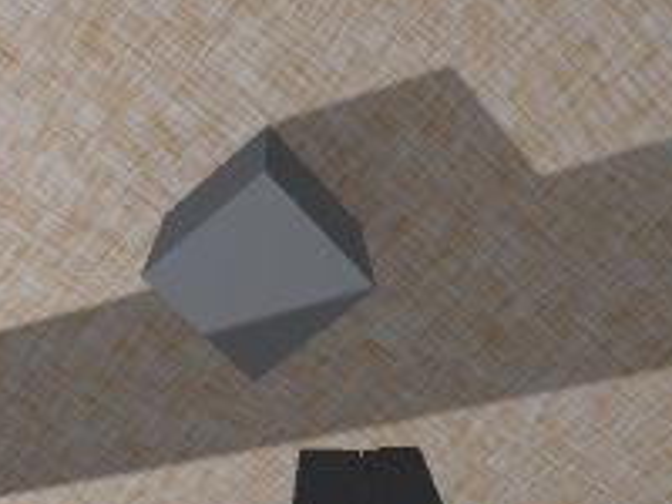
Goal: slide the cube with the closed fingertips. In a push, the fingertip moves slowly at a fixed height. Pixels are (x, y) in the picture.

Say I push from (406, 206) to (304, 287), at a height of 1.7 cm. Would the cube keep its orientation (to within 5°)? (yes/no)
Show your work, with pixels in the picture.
In the picture, it goes mostly left.
The center of mass is at (261, 248). Projected to the push's height, it's at (262, 238).
The push's line passes below the center of mass.
Pushing left, below the center of mass, turns it clockwise.
Answer: no
